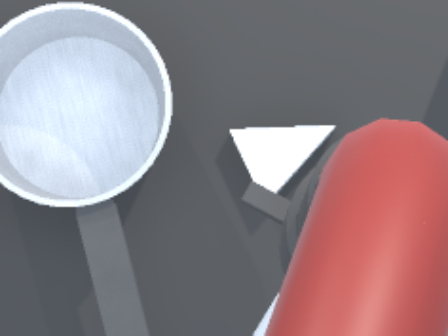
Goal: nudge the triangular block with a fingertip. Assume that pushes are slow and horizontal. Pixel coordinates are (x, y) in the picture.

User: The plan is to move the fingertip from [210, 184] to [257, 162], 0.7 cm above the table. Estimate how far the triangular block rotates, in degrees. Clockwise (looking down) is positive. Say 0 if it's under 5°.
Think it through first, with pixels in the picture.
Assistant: In the picture, it goes mostly right.
The center of mass is at [276, 154].
The push's line passes through the center of mass.
Pushing right, through the center of mass, slides it with almost no turn.
Answer: 0
